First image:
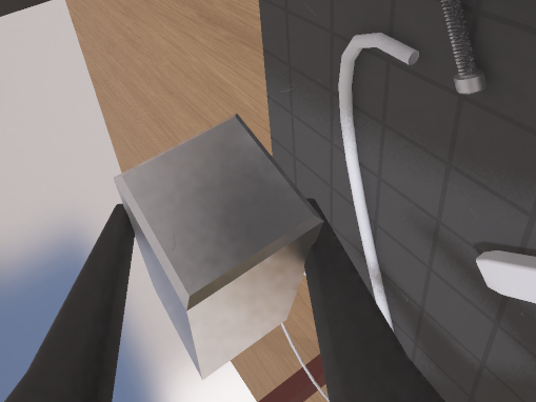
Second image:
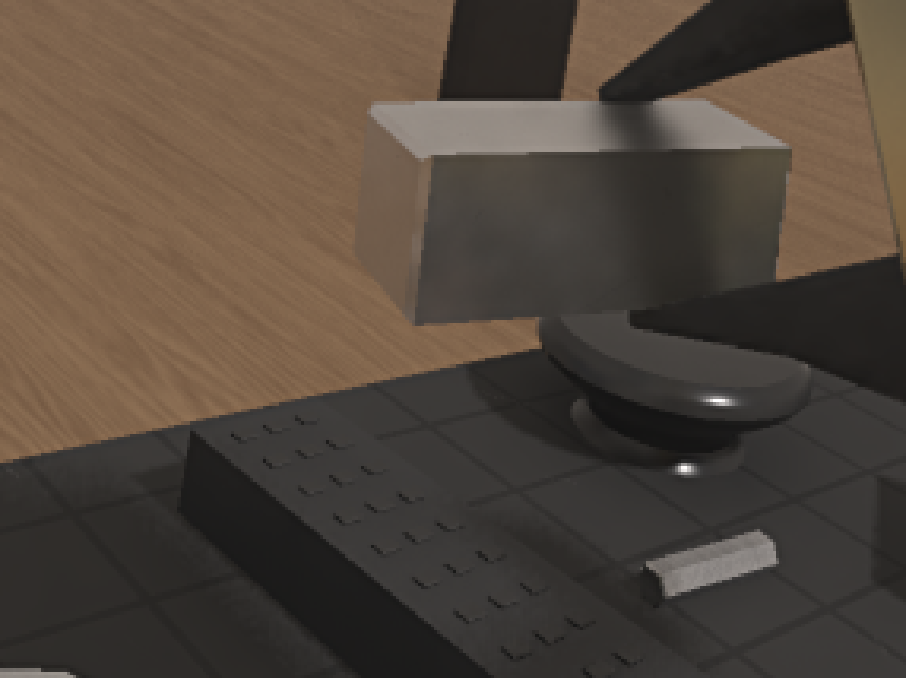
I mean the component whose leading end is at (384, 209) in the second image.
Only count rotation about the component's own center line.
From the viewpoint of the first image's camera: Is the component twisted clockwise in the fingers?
No
